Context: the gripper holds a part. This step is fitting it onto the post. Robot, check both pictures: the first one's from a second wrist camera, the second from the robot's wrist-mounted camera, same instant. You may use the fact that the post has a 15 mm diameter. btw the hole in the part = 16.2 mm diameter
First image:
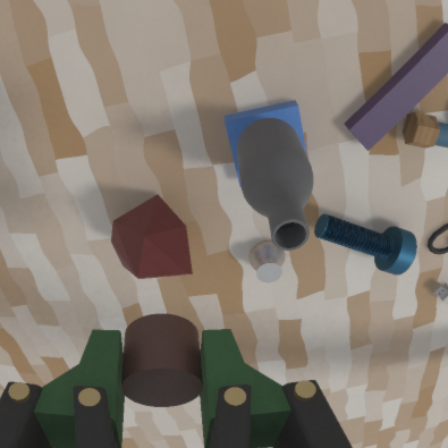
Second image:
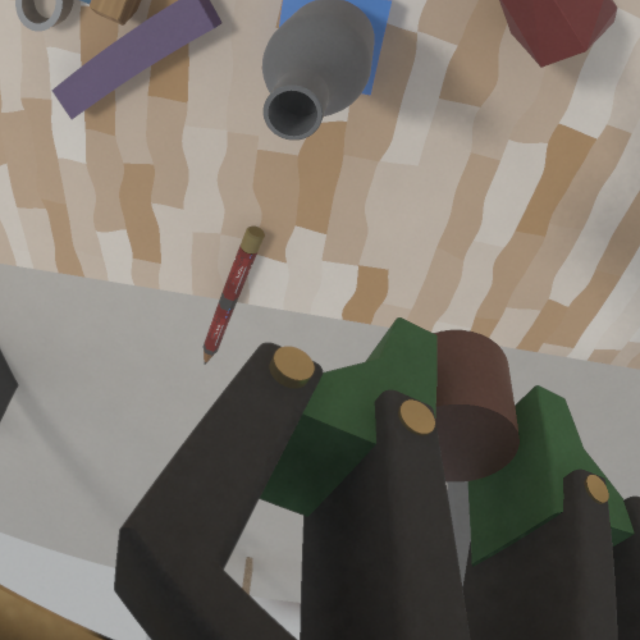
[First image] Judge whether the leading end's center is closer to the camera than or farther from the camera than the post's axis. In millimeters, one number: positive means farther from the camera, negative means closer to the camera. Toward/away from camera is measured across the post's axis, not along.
-11.1
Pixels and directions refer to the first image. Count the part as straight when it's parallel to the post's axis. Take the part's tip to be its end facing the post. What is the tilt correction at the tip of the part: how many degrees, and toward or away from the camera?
5.4° away from the camera
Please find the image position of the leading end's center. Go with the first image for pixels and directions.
(161, 335)
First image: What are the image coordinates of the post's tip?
(290, 235)
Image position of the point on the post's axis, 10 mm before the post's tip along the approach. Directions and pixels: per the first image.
(294, 251)
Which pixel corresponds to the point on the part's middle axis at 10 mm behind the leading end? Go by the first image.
(161, 365)
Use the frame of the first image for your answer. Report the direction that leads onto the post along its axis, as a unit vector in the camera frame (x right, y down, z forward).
[0.09, -0.36, 0.93]
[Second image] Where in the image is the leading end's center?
(454, 371)
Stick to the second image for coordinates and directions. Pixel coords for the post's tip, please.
(292, 113)
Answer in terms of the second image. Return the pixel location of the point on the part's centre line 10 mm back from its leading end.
(455, 413)
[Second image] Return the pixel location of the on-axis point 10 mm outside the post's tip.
(285, 129)
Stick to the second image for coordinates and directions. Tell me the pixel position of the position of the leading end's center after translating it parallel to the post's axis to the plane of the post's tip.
(433, 199)
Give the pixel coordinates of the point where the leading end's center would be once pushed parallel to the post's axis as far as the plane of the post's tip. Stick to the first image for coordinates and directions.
(179, 218)
